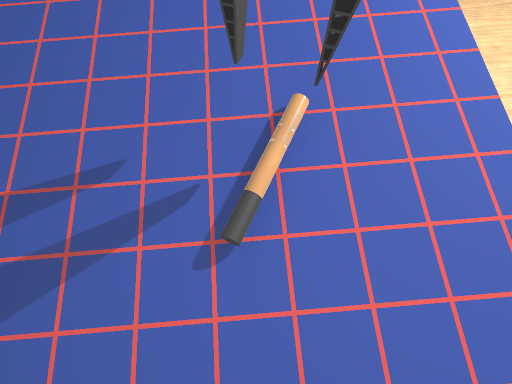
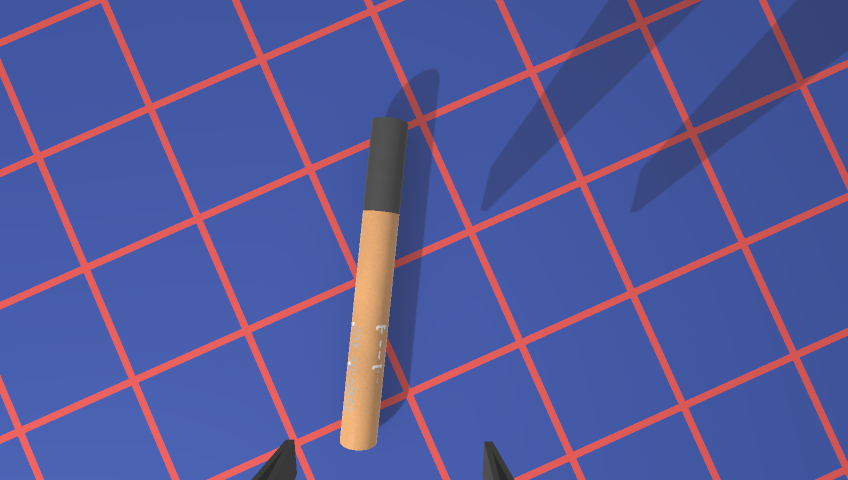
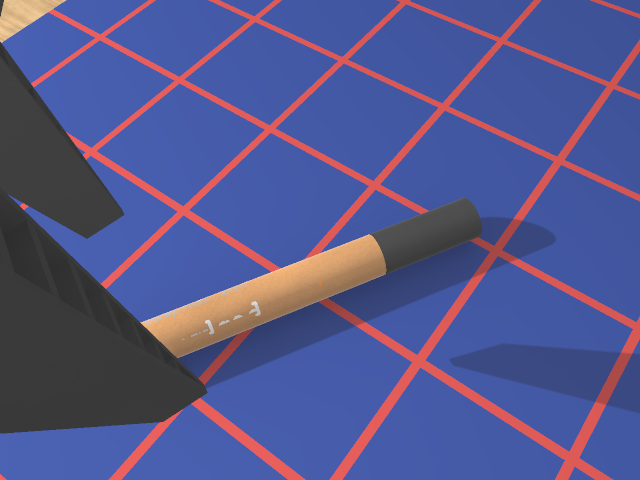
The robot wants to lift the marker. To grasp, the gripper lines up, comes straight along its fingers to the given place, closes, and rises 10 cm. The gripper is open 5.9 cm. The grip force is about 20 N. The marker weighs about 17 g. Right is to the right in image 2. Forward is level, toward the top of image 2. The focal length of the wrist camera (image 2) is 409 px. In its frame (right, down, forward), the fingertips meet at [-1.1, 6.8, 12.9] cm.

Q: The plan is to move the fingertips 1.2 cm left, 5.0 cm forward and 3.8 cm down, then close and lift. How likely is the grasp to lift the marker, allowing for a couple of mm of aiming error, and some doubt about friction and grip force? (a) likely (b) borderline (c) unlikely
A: c
